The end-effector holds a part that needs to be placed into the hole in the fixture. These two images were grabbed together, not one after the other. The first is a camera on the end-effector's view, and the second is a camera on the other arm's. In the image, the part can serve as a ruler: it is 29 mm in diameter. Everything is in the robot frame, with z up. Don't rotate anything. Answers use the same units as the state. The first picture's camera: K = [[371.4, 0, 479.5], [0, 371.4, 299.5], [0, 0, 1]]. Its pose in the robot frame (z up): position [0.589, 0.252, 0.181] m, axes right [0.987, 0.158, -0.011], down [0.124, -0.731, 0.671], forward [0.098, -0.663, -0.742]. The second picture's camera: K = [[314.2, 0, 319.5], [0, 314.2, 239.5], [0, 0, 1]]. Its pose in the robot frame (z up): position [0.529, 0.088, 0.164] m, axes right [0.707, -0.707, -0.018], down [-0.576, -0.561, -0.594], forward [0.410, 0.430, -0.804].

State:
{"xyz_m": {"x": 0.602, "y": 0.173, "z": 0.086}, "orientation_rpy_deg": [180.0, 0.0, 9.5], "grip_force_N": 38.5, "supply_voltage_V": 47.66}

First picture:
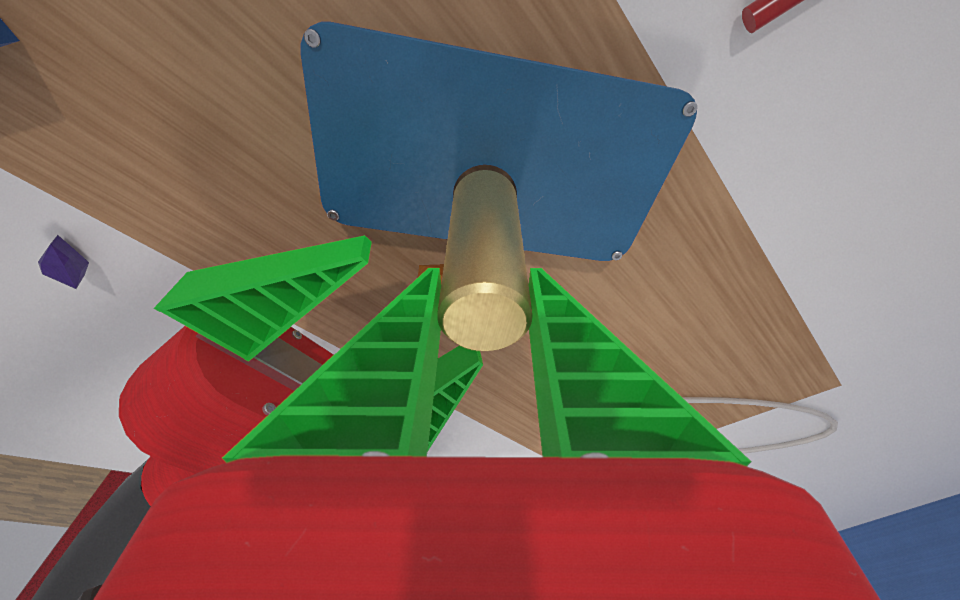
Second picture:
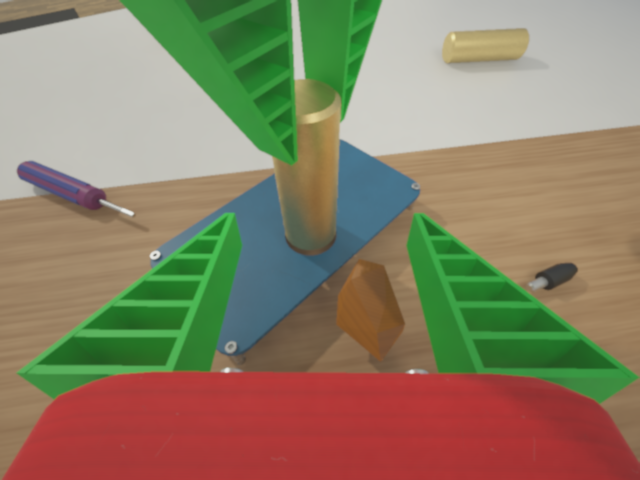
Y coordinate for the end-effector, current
0.173 m
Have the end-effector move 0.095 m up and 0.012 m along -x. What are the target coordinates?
{"x": 0.590, "y": 0.173, "z": 0.181}
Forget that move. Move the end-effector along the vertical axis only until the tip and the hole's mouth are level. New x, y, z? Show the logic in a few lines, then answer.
Now at {"x": 0.602, "y": 0.173, "z": 0.086}
Move by {"x": 0.000, "y": 0.000, "z": -0.003}
x: 0.602 + 0.000 = 0.602
y: 0.173 + 0.000 = 0.173
z: 0.086 - 0.003 = 0.083
Answer: {"x": 0.602, "y": 0.173, "z": 0.083}
